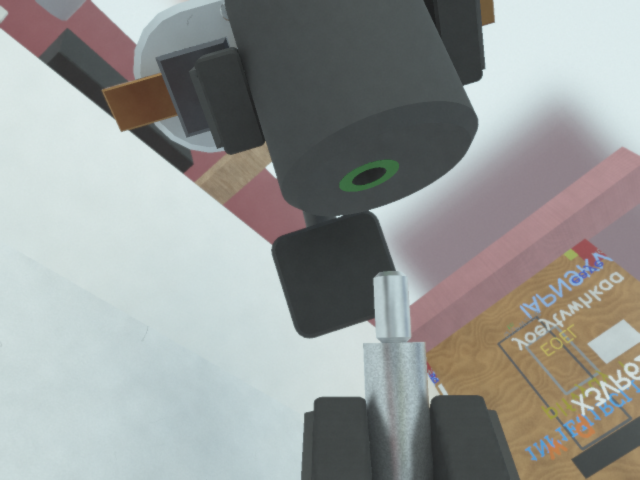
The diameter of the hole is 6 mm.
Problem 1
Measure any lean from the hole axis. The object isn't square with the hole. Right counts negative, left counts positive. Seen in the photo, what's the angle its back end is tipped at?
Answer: 17°

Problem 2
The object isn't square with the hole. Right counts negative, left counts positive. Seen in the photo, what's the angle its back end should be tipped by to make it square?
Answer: -17°

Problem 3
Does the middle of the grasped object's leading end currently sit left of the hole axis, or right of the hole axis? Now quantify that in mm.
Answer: 2.1 mm left

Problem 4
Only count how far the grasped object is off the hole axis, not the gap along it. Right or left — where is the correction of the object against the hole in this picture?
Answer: Right

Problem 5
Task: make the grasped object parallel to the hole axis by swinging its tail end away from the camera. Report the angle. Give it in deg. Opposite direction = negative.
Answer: -1
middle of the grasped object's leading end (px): [390, 272]
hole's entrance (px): [369, 176]
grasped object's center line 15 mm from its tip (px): [395, 369]
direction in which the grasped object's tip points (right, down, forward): [-0.02, -0.98, 0.22]
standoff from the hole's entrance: 16.1 mm
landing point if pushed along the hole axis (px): [358, 185]
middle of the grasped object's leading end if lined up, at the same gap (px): [402, 266]
